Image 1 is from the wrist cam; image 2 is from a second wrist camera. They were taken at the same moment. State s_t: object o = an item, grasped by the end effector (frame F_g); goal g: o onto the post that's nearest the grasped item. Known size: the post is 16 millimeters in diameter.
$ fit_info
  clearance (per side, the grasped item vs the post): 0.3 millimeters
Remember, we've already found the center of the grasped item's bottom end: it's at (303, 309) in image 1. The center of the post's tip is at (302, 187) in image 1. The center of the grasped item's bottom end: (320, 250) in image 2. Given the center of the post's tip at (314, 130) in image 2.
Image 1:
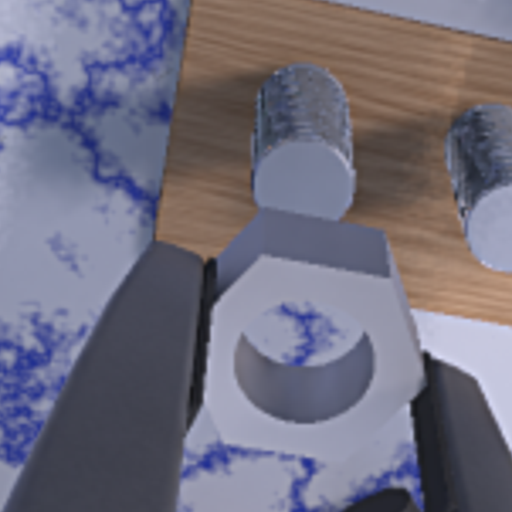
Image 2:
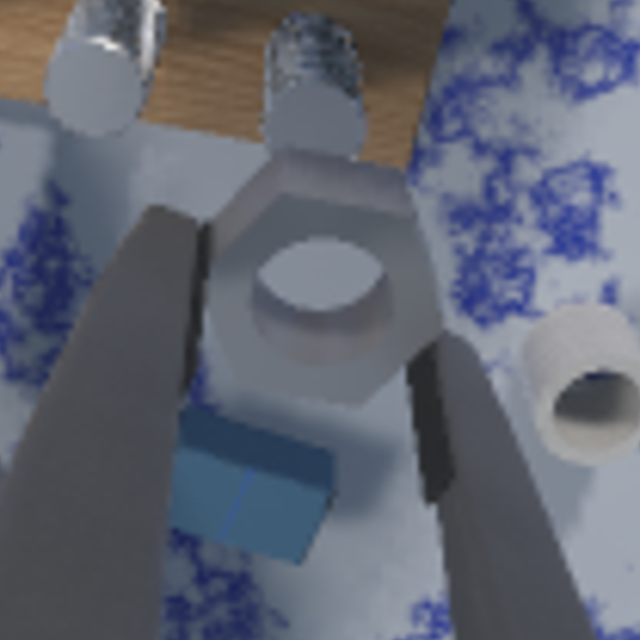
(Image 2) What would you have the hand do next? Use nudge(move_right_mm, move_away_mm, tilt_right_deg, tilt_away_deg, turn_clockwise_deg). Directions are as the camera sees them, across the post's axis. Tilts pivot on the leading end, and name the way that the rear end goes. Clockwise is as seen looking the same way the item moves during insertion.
nudge(0.1, -0.1, 0, 0, 0)
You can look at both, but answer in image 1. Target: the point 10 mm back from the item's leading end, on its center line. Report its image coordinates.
(304, 348)
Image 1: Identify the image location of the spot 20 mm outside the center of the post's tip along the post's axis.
(303, 244)
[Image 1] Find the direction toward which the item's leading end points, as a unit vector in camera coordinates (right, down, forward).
[-0.07, -0.53, 0.85]
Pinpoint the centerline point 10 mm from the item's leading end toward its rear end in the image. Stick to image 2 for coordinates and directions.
(321, 289)
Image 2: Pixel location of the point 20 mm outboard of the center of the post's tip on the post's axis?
(317, 186)
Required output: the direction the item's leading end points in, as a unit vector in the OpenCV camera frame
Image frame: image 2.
[-0.07, -0.53, 0.85]
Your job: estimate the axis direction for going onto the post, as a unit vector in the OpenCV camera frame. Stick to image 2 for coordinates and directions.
[-0.07, -0.52, 0.85]
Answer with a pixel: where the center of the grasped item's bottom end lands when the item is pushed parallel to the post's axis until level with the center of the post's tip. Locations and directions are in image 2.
(314, 131)
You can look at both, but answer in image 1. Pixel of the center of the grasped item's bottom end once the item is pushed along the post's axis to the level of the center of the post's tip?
(303, 186)
